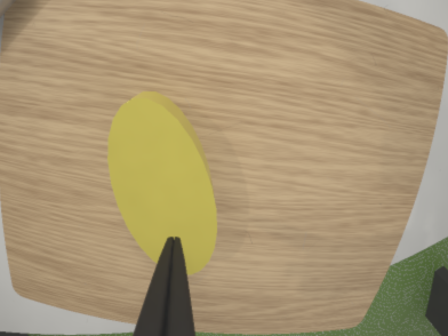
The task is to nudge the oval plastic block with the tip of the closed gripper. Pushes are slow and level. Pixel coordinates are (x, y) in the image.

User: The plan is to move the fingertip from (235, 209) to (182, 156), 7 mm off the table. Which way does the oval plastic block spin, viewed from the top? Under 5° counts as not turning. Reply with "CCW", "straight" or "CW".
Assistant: CCW
